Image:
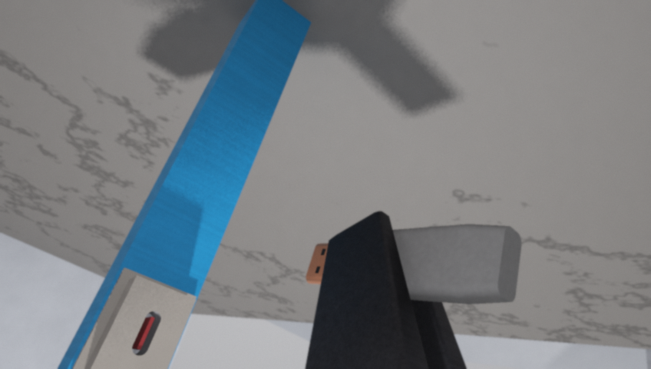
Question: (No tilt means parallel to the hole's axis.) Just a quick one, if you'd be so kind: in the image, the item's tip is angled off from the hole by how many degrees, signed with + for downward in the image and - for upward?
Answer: -8.5°
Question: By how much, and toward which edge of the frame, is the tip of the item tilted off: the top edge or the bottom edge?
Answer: 8.5° toward the top edge
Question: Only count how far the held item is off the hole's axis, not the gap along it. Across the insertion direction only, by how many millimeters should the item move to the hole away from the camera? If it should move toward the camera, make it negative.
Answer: -27.0 mm
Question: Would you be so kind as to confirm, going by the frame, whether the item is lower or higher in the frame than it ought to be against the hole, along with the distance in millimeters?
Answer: Higher, 7.1 mm
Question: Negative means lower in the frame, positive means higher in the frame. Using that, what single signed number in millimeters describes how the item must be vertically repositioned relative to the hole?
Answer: -7.1 mm
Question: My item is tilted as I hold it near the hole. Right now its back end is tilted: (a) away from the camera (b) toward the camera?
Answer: a
